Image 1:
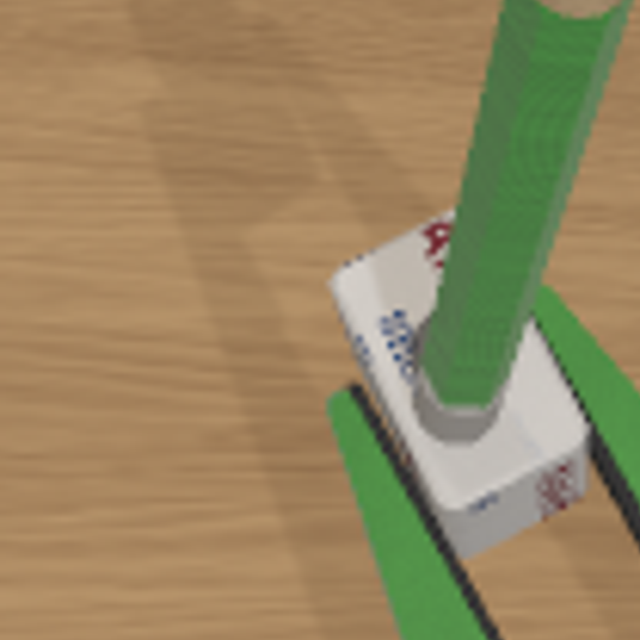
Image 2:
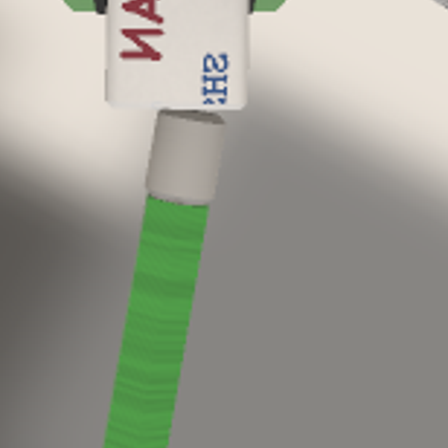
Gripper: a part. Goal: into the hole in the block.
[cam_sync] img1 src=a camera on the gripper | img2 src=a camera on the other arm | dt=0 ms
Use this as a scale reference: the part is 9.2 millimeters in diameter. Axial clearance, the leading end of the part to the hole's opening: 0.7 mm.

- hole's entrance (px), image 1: (456, 351)
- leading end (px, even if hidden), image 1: (455, 405)
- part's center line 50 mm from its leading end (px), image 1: (506, 223)
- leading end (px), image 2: (193, 110)
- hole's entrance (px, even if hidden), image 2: (170, 102)
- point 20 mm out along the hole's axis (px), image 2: (167, 250)
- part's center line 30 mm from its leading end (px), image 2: (153, 338)
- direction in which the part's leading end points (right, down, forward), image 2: [0.17, -0.98, 0.07]
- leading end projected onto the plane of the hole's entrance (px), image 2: (193, 105)
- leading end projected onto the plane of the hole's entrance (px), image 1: (456, 407)

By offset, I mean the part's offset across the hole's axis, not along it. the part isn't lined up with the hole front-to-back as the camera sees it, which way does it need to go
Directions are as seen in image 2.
back, away from the camera

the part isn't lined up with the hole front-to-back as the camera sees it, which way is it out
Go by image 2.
forward, toward the camera

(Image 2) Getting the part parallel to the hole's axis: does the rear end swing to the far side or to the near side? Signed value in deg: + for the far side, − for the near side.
0.6

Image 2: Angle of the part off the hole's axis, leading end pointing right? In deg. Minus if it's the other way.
8.9

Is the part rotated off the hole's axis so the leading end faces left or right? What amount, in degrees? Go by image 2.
right, 8.9°
